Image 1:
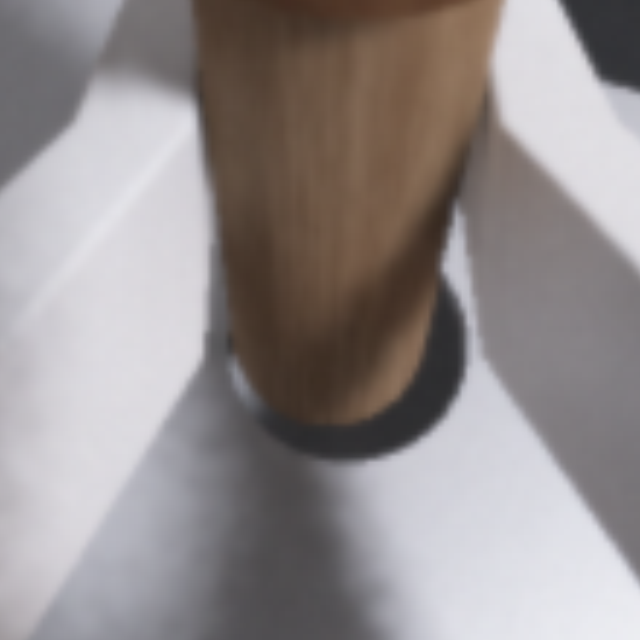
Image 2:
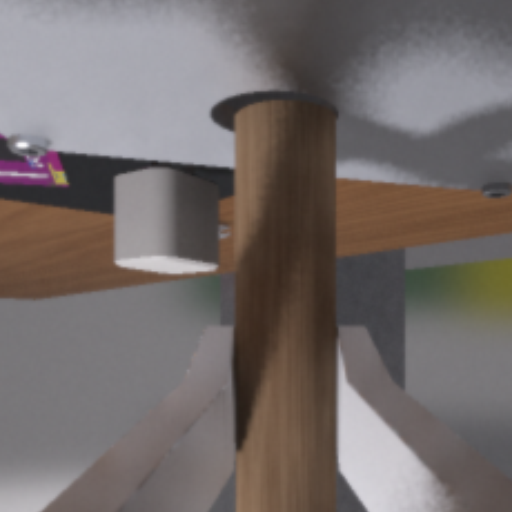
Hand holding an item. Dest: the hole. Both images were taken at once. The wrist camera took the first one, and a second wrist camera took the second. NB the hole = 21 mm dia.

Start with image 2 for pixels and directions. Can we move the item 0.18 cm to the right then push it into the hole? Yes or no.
No. That move goes the wrong way. Shift the item 0.18 cm to the left. Then guide it straight in.
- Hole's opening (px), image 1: [348, 341]
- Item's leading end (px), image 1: [327, 330]
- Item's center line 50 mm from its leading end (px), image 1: [341, 87]
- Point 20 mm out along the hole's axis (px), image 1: [355, 266]
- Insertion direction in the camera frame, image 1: [-0.02, 0.43, 0.90]
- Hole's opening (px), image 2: [274, 116]
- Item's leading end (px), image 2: [285, 119]
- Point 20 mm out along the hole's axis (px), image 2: [274, 238]
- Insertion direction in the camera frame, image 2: [0.00, -1.00, -0.01]
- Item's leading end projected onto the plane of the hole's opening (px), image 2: [285, 118]
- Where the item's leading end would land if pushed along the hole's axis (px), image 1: [327, 330]
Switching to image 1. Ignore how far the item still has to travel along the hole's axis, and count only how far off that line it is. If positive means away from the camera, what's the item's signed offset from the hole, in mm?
+0.8 mm
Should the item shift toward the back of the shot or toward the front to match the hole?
Toward the front
